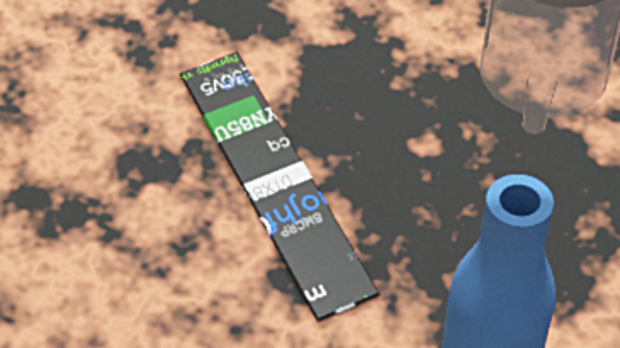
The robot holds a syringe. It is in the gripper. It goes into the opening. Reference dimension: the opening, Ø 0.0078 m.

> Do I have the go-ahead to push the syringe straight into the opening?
Yes. It's lined up and straight, so slide it straight in.
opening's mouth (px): (520, 200)
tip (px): (533, 125)
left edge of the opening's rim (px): (499, 196)
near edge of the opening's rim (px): (517, 216)
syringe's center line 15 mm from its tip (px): (544, 66)
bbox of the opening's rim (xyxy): [499, 184, 540, 216]
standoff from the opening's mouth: 21.2 mm
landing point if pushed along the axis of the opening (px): (520, 200)
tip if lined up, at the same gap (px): (533, 125)
